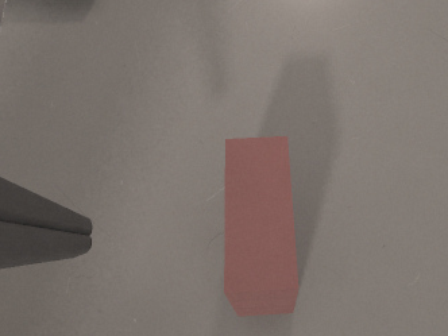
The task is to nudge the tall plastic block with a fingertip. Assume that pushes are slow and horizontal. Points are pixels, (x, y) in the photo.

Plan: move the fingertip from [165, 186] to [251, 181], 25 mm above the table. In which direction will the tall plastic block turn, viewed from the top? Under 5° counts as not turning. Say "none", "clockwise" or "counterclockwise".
clockwise

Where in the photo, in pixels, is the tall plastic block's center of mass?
[261, 231]

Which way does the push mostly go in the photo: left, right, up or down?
right
